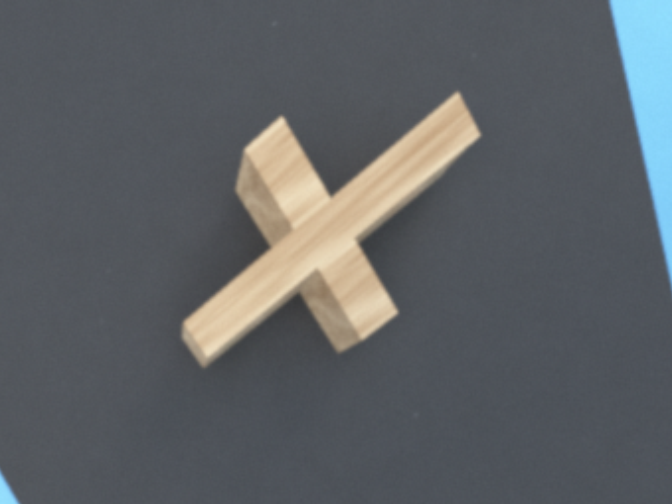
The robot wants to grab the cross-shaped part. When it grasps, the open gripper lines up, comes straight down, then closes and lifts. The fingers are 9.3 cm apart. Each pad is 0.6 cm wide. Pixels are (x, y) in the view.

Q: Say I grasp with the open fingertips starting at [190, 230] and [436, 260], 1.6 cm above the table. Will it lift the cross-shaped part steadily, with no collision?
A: Yes
